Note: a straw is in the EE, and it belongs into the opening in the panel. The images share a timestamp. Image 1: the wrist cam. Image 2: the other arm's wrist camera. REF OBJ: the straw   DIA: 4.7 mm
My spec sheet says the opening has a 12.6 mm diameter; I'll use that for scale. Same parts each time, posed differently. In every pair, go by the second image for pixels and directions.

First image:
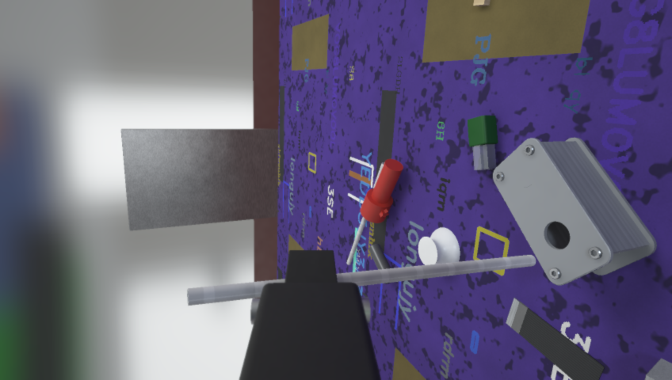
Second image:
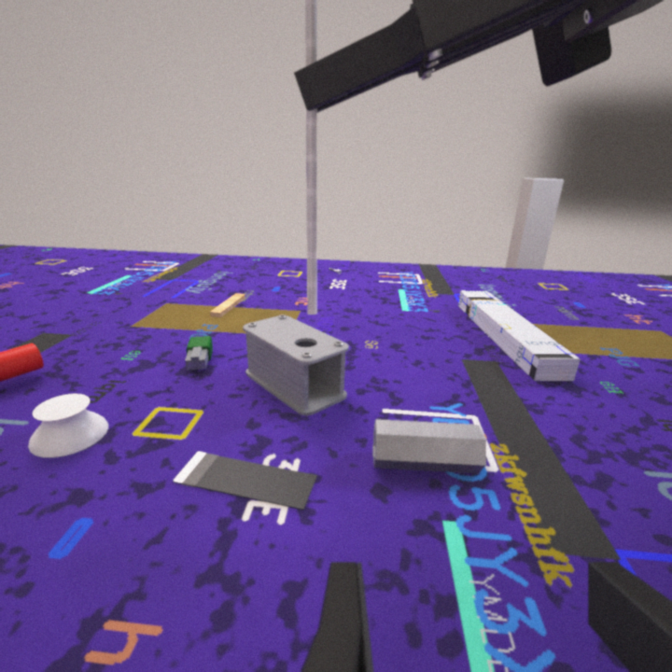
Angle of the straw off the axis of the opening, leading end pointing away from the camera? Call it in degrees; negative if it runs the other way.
-4
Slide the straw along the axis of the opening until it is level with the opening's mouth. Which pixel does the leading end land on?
x=311, y=348

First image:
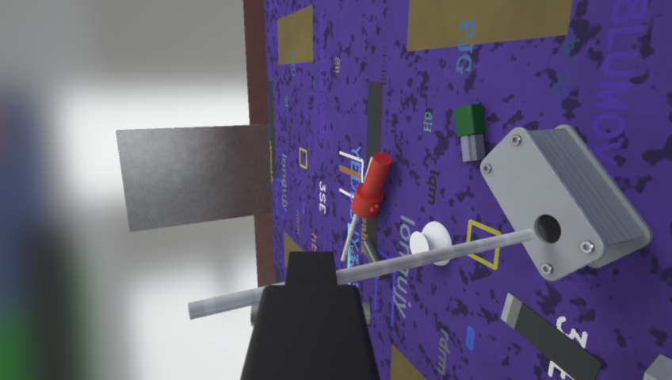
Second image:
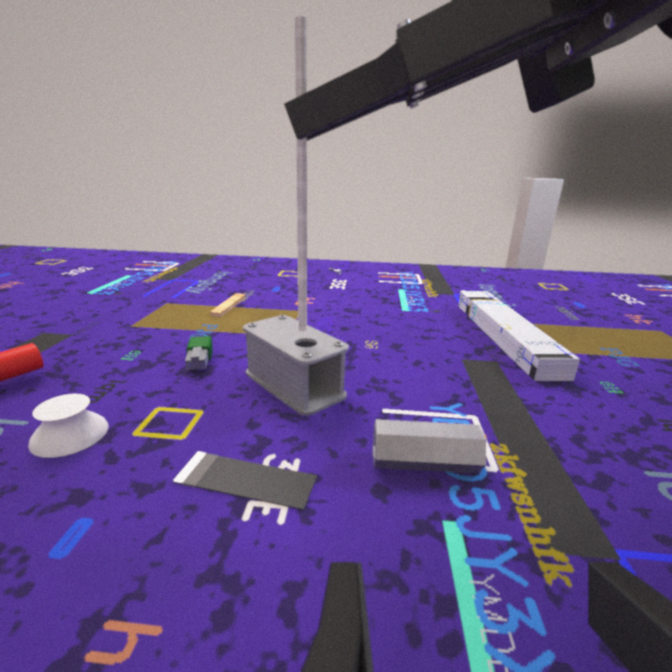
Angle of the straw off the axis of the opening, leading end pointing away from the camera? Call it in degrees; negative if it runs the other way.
0
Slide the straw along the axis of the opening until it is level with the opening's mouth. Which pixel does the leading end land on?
x=302, y=343

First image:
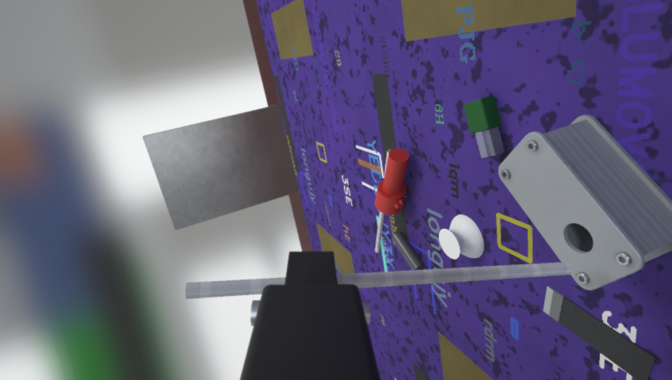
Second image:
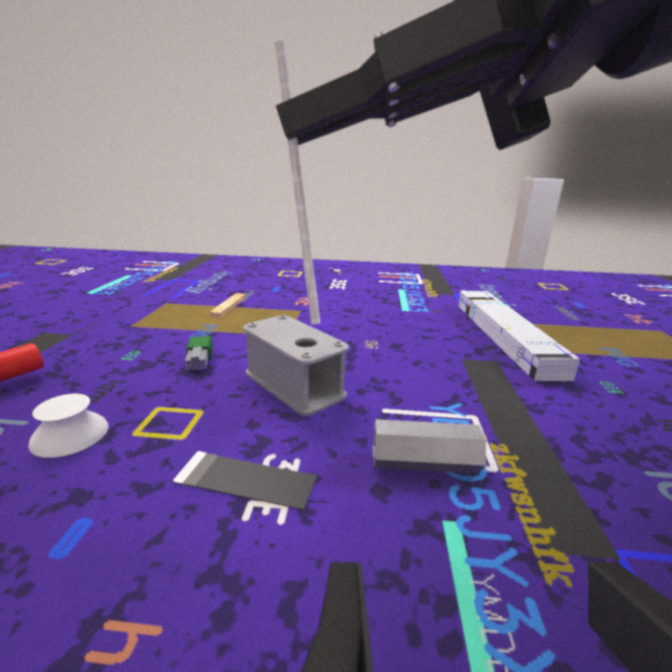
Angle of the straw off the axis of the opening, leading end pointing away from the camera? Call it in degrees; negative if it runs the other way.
-16
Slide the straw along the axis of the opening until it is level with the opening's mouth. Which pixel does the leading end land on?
x=315, y=347

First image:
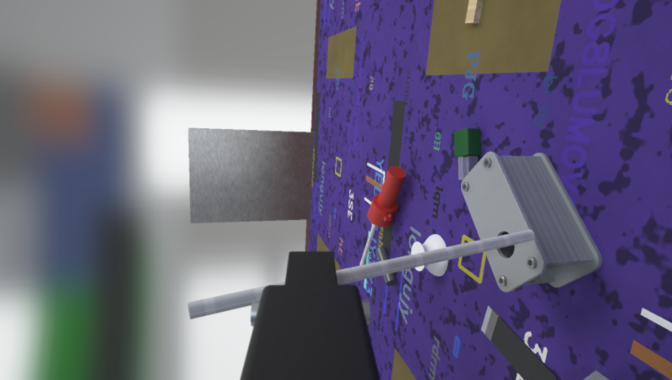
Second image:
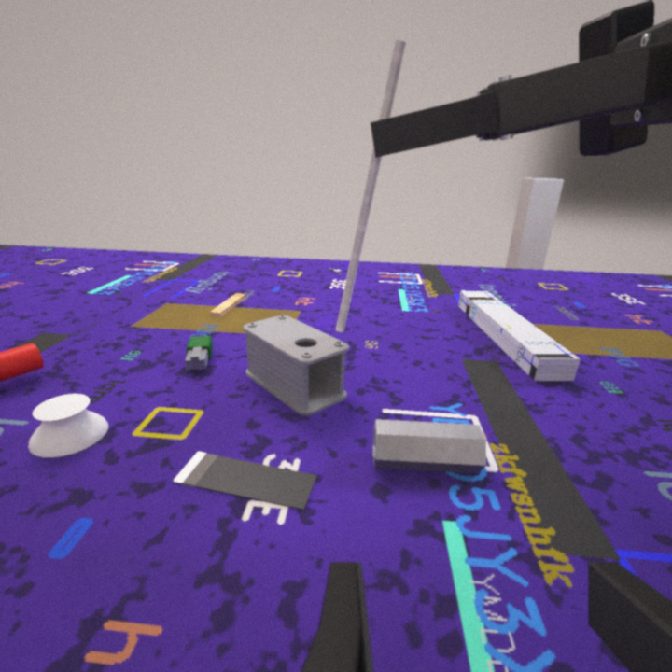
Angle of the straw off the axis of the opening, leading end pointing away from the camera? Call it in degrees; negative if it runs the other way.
5
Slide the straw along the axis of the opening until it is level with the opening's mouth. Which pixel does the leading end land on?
x=339, y=336

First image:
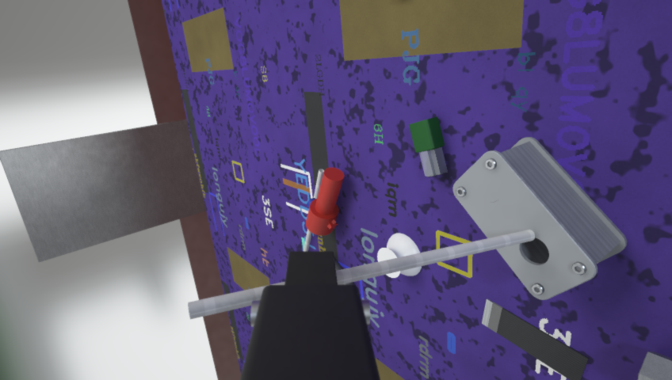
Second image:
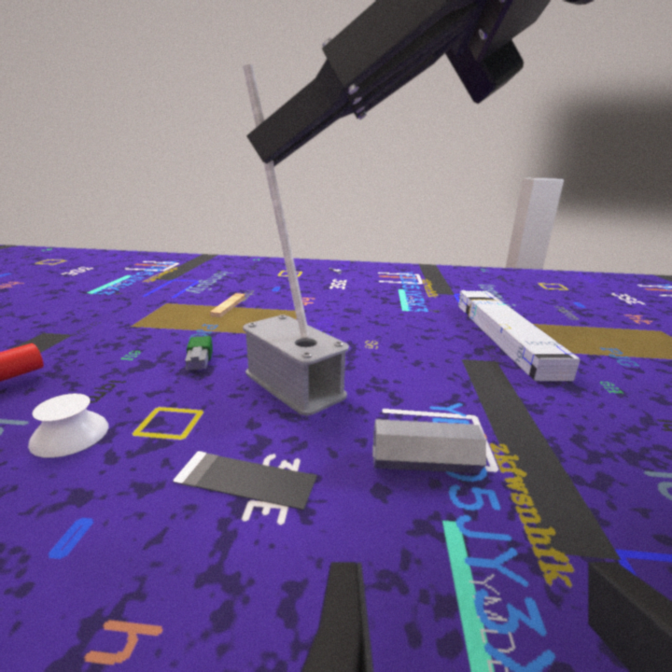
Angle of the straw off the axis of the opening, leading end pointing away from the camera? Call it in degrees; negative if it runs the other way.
-9
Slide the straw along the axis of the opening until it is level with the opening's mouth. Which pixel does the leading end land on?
x=305, y=337
